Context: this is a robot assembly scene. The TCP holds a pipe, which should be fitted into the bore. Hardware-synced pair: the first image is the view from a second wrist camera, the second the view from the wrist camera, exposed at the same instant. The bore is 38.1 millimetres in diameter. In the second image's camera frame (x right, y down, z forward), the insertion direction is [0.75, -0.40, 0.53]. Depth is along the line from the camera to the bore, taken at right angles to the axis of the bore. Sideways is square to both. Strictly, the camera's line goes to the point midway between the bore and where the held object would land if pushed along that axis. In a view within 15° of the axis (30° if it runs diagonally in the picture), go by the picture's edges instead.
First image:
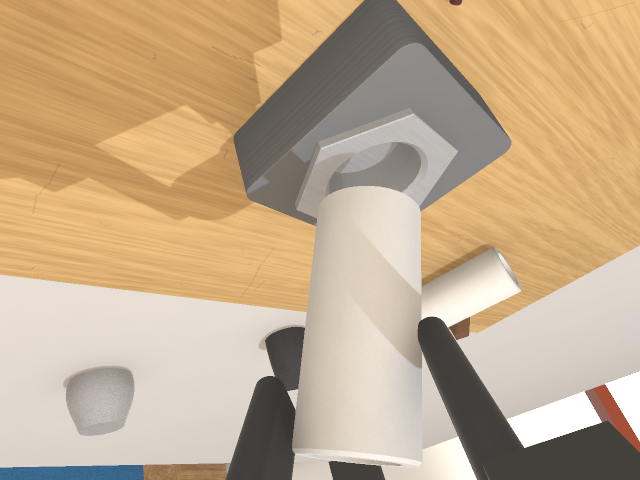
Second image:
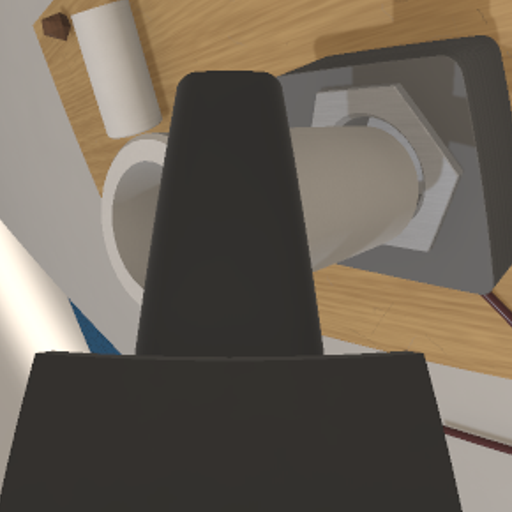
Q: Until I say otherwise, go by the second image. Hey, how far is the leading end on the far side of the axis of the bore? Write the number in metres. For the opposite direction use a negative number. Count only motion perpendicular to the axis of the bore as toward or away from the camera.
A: -0.0113
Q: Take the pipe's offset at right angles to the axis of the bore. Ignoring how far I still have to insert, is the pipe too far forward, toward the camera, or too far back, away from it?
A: It's too far forward.
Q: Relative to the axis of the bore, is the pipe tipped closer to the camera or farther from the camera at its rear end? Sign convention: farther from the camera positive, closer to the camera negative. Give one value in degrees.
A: -18
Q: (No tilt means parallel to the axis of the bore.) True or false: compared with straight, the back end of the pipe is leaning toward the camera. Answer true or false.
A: true
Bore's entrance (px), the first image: (376, 181)
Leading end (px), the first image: (368, 214)
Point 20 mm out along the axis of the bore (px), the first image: (394, 221)
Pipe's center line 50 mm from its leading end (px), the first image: (361, 353)
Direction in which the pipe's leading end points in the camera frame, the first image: [0.10, -0.88, 0.46]
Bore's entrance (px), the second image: (372, 171)
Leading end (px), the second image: (363, 186)
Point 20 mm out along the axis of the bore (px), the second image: (335, 196)
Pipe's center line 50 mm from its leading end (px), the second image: (255, 208)
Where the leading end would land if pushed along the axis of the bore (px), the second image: (396, 163)
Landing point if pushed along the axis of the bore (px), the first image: (353, 177)
